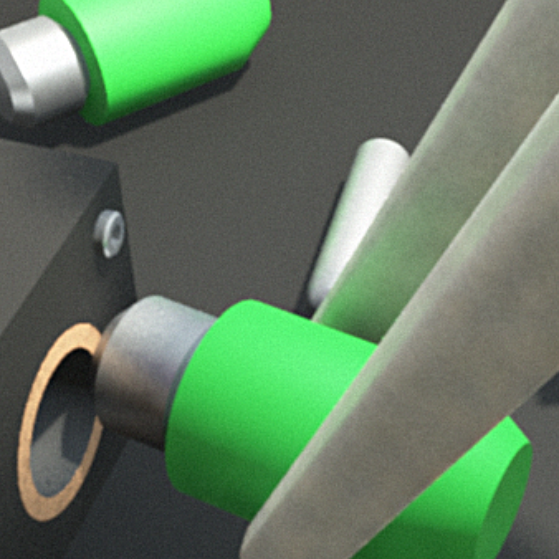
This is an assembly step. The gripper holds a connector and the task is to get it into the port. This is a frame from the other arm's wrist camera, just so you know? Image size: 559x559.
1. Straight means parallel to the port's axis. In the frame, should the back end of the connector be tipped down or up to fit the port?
up
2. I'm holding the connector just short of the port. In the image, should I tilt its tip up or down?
Down
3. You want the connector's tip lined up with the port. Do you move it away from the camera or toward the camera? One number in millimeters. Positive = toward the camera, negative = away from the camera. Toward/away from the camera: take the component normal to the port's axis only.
7.9
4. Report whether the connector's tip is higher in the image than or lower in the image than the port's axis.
higher
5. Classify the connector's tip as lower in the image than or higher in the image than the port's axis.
higher
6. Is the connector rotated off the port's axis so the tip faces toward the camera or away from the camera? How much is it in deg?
7 deg away
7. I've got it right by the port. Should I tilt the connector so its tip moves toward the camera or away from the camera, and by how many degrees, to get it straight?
Tip toward the camera, 7°
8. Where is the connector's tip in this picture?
(118, 357)
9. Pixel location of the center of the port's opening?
(65, 422)
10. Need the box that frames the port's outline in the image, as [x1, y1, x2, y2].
[29, 347, 98, 497]
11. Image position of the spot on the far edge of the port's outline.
(93, 427)
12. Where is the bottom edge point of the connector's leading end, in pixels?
(100, 403)
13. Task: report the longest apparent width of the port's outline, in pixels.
155
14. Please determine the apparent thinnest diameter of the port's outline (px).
60
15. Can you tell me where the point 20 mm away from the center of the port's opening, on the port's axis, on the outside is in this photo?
(234, 463)
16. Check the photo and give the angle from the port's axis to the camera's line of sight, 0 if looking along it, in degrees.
68
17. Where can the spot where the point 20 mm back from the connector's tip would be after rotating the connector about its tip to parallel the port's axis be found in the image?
(280, 394)
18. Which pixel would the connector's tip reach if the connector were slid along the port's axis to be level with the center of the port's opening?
(108, 354)
